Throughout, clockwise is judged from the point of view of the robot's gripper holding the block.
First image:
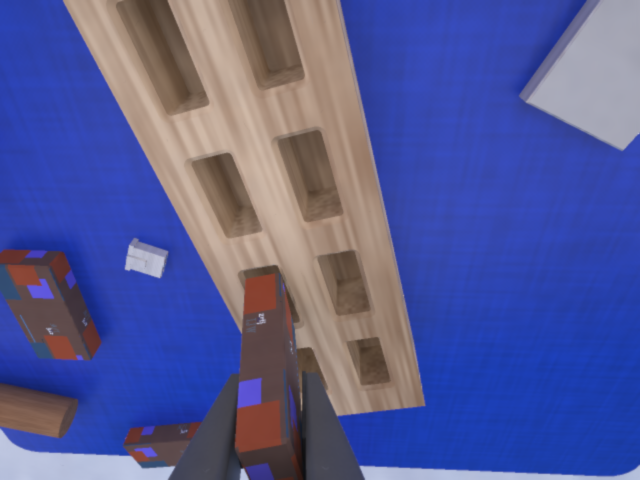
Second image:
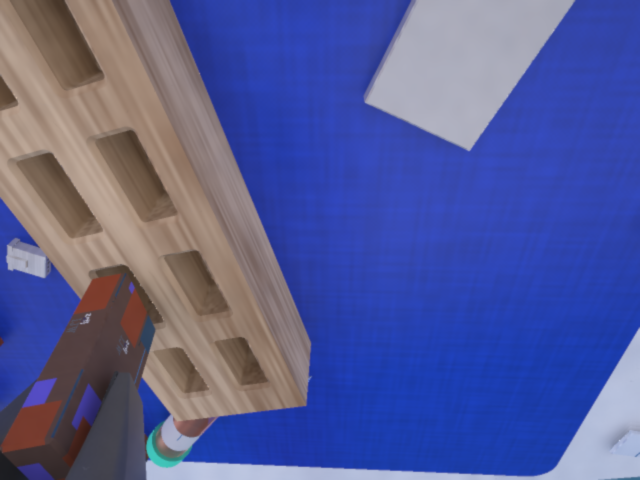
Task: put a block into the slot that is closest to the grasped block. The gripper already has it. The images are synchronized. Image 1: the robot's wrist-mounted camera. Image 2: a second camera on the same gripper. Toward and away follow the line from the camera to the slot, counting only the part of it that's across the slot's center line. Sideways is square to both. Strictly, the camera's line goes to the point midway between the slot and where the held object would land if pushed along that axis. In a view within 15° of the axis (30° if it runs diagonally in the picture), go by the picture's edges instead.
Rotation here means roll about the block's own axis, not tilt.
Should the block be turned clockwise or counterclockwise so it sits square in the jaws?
Clockwise
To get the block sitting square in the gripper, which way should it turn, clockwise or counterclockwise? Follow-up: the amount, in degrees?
9.2° clockwise
